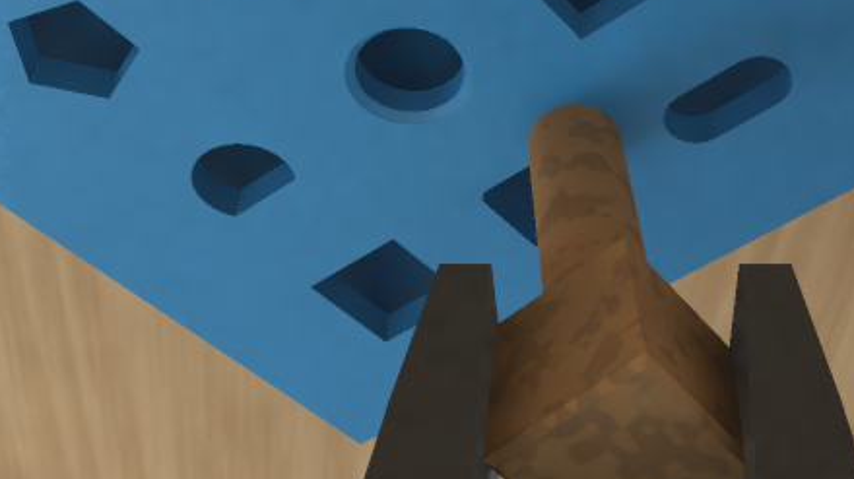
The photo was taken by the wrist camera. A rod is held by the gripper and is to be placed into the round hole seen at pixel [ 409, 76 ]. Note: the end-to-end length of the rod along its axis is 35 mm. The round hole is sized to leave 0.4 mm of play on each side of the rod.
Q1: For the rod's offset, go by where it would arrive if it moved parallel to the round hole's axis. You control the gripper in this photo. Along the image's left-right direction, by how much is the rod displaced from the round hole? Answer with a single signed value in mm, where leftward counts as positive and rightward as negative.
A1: -12 mm
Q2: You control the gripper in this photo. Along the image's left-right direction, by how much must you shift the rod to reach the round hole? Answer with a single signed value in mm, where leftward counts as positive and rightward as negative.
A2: +12 mm
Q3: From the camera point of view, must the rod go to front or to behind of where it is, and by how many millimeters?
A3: To front, 5 mm
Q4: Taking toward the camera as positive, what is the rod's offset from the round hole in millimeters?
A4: -5 mm
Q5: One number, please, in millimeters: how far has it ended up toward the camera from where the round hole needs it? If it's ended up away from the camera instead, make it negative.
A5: -5 mm
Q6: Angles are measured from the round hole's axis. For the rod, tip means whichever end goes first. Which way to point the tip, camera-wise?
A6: Toward the camera.
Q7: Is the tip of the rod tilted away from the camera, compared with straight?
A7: Yes
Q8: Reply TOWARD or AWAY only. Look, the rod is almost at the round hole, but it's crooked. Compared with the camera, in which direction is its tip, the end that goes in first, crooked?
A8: AWAY
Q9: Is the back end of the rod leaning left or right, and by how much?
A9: Right, 3°
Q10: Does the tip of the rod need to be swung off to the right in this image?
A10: Yes.
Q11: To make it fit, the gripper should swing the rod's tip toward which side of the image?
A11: Right
